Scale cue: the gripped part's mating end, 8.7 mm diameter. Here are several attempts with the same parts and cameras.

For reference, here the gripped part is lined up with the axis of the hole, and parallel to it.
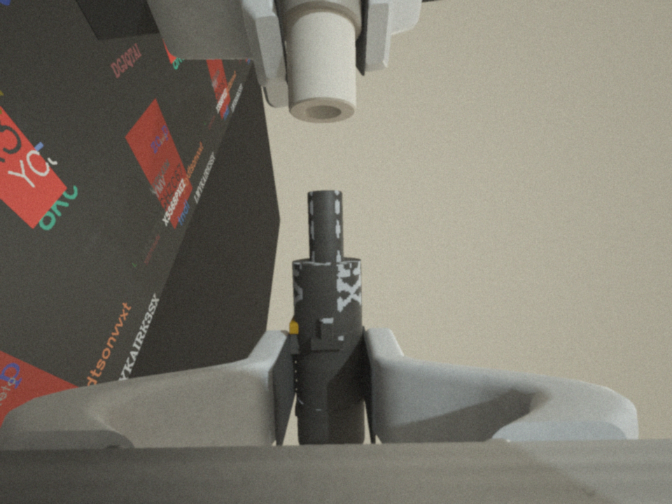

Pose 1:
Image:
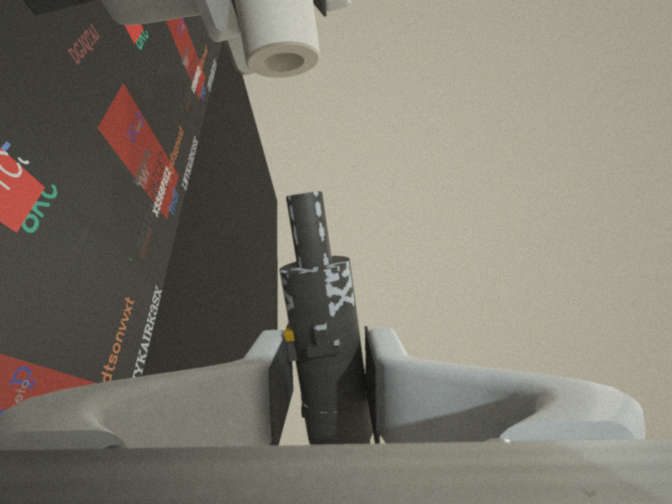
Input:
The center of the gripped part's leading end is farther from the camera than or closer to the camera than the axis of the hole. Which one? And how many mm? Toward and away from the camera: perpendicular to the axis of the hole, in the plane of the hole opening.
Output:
0 mm
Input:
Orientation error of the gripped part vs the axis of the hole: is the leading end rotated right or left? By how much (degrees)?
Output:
right, 0.1°
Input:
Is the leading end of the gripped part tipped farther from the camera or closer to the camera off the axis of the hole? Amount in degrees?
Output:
farther, 0.2°
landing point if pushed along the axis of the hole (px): [283, 63]
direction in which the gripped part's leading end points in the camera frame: [-0.14, -0.98, -0.17]
